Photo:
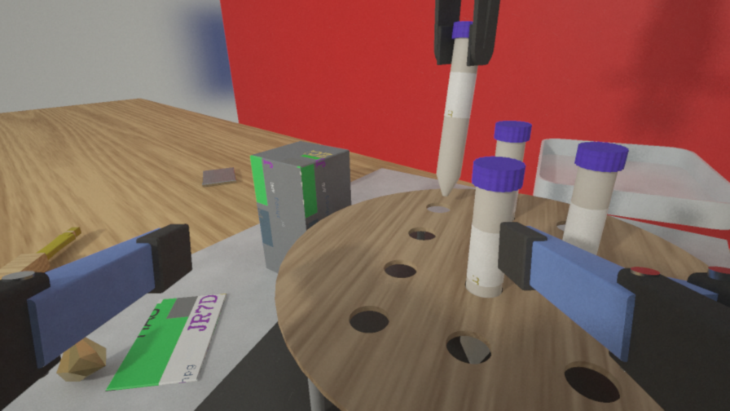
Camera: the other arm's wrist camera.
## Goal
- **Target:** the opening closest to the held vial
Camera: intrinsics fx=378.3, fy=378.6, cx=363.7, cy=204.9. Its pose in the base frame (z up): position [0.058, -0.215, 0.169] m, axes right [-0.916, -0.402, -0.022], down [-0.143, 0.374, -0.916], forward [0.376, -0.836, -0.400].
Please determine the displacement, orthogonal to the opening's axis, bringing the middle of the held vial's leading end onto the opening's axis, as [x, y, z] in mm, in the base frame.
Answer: [2.4, 5.2, 0.0]
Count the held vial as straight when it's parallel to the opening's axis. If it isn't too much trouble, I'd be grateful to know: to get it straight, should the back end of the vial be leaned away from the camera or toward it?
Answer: Toward
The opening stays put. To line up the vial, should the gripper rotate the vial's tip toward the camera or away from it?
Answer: Rotate the tip 6° away from the camera.
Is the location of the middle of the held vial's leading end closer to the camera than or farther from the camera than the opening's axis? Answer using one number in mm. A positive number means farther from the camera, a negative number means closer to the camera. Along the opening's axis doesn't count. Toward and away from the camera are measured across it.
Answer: 4.6
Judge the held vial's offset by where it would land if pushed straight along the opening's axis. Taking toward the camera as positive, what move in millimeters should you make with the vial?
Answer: 4.6 mm
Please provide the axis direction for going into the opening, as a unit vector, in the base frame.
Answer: [0.00, 0.00, -1.00]
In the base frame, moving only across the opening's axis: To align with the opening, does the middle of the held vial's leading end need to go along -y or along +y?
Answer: +y
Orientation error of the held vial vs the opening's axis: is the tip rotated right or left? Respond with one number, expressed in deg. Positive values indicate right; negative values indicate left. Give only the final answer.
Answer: -4
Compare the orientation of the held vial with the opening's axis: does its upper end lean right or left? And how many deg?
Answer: 4° right
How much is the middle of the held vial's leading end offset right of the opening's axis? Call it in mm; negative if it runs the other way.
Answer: 3.4
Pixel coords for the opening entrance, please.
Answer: (438, 207)
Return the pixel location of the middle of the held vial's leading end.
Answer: (445, 195)
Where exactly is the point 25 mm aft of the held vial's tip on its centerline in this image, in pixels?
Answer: (451, 153)
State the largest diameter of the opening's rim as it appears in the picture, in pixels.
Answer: 25
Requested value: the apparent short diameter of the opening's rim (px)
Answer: 10
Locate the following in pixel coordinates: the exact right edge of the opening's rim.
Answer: (451, 208)
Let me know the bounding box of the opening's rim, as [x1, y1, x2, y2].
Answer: [426, 202, 451, 212]
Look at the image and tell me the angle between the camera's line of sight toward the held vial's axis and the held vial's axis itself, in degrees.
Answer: 74
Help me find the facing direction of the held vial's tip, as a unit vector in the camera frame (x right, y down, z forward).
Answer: [-0.07, 0.94, 0.32]
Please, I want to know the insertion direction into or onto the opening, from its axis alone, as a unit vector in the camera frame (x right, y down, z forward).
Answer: [0.02, 0.92, 0.40]
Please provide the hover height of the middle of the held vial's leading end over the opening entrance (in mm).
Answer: 6.1
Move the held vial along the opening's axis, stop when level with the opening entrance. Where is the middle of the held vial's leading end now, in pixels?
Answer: (444, 204)
